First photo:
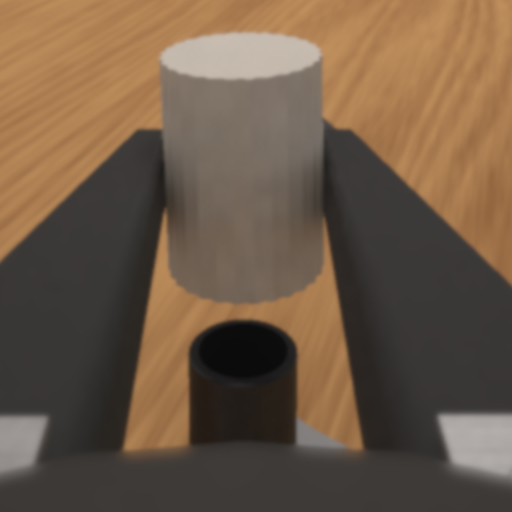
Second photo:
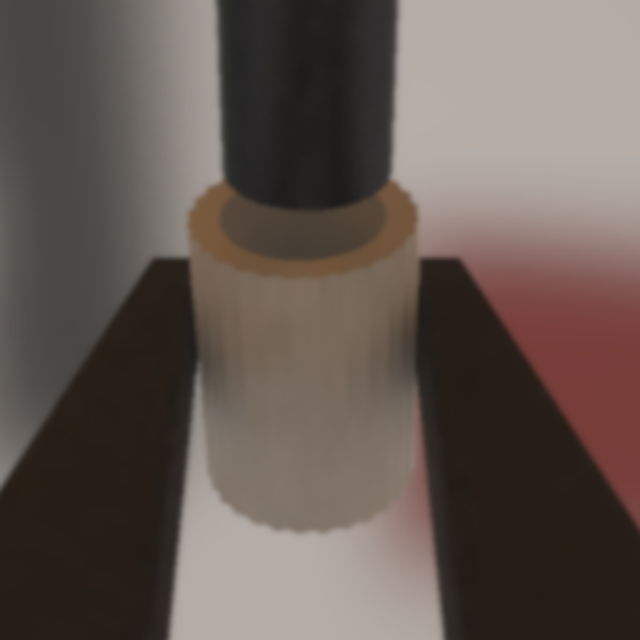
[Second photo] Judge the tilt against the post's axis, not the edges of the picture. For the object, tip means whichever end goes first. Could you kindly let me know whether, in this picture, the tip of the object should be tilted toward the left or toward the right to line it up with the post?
The tip should be tilted toward the right.
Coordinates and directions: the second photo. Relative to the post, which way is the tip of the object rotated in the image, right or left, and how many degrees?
Left, 1.6 degrees
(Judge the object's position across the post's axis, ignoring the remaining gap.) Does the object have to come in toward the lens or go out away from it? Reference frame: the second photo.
in
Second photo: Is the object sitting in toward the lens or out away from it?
out
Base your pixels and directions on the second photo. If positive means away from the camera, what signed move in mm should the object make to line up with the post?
-6 mm
